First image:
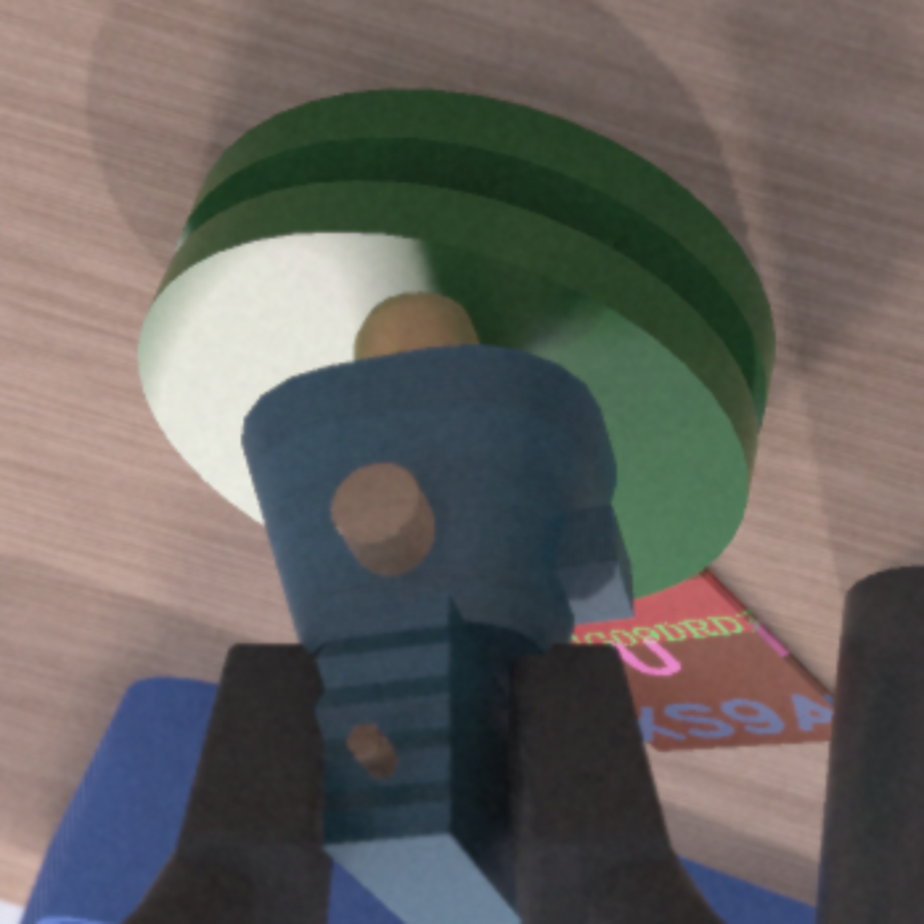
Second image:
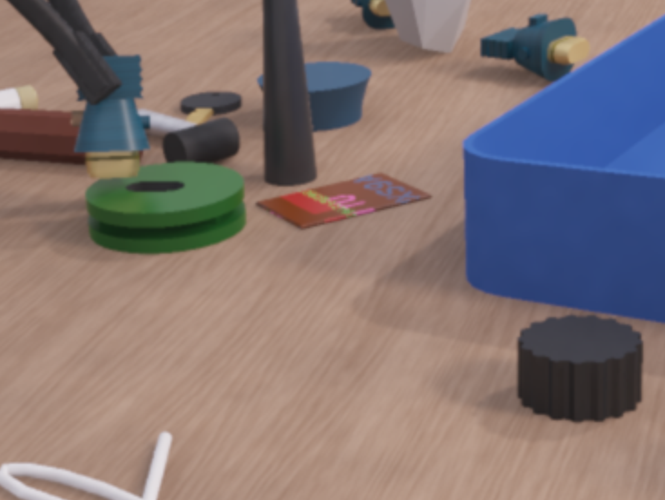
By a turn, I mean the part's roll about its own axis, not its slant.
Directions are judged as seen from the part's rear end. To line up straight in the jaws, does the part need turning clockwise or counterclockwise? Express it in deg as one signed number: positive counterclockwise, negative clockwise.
-16.0

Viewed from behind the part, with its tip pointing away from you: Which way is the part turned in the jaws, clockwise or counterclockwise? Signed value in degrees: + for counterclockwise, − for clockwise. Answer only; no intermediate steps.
16.0
